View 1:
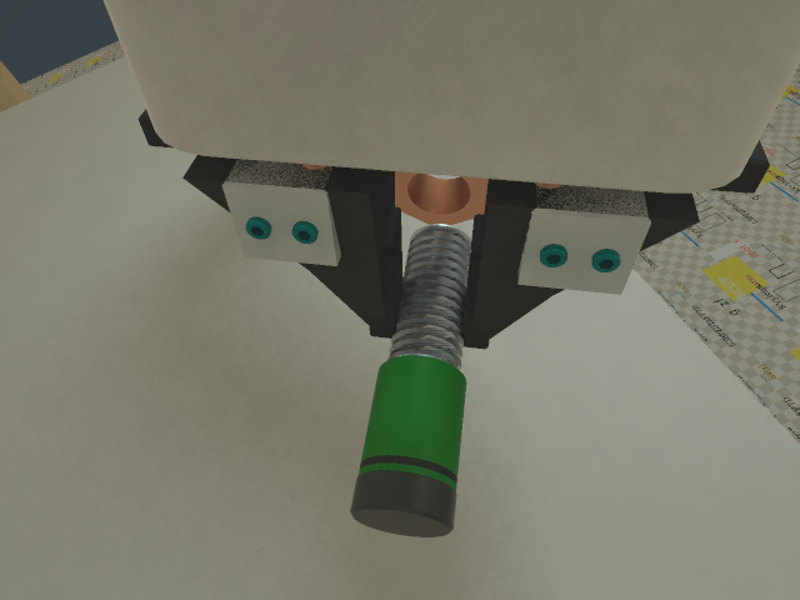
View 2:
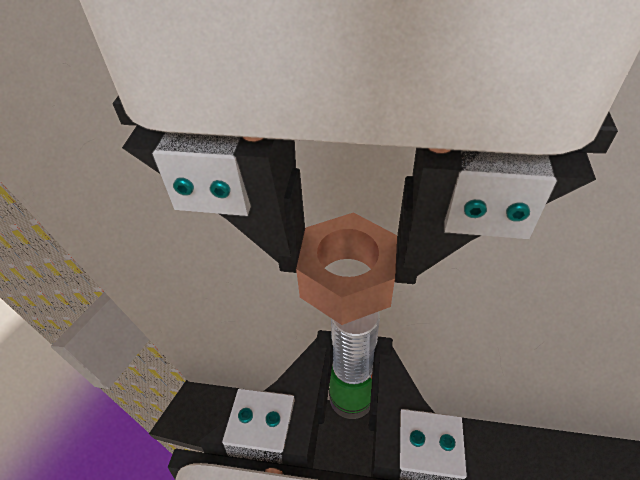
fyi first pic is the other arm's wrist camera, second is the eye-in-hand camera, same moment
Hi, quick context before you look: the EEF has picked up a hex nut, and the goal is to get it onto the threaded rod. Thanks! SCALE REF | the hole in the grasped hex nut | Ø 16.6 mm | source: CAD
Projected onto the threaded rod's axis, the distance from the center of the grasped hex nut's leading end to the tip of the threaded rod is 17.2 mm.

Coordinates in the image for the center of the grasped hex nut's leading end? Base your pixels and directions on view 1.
[438, 192]

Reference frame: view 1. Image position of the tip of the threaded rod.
[441, 243]

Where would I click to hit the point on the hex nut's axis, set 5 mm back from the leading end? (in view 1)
[440, 179]

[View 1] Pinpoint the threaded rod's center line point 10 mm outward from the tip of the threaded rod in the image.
[446, 213]

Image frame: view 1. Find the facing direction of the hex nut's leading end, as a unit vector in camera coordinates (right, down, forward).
[-0.15, 0.82, -0.55]

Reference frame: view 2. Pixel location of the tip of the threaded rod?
[355, 313]

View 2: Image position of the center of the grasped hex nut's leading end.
[347, 281]

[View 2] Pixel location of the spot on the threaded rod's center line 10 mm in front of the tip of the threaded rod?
[356, 296]

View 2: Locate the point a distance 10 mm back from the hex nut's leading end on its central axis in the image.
[347, 260]

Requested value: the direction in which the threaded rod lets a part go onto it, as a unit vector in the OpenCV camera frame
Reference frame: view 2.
[0.03, 0.66, 0.75]

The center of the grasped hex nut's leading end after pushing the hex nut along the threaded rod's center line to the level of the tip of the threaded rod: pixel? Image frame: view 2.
[346, 313]

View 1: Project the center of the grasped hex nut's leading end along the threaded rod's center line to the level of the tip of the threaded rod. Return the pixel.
[430, 242]

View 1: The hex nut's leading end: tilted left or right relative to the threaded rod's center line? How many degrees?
0°

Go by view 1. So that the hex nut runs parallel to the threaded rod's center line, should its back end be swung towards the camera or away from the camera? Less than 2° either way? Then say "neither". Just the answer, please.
neither
